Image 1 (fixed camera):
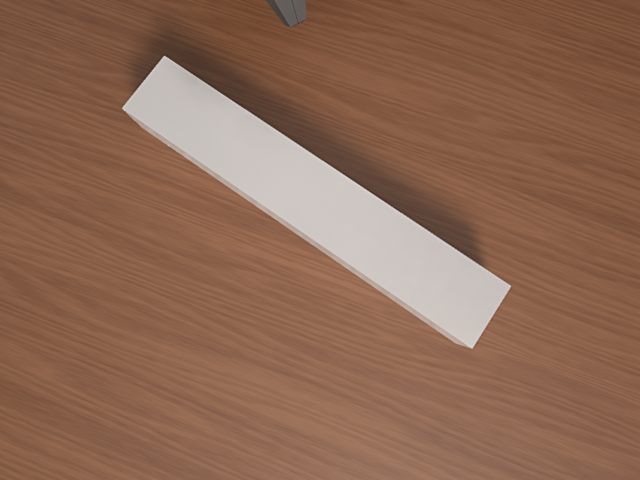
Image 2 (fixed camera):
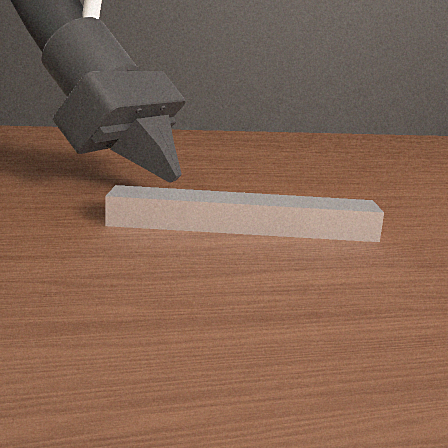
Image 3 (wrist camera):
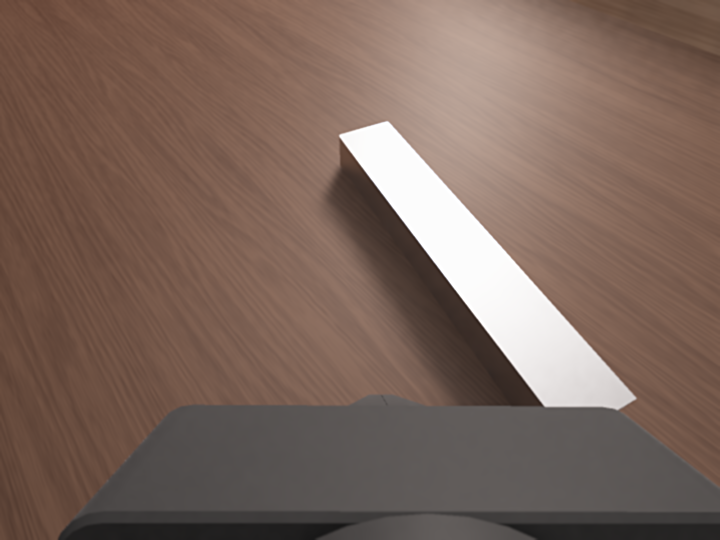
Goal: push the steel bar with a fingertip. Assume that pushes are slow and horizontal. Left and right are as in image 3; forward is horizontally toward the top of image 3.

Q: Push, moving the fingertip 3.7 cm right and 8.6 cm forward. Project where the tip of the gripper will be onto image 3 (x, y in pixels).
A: (451, 231)

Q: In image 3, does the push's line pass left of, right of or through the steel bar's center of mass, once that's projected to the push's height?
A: Through it

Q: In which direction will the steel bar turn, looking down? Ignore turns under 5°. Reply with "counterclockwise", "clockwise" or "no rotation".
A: no rotation

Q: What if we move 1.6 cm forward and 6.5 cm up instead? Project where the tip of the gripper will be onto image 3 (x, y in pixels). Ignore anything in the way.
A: (392, 258)

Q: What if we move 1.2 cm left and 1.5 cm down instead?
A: (348, 418)

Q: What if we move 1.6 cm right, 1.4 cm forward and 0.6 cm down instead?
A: (420, 376)

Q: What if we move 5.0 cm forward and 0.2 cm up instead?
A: (377, 288)
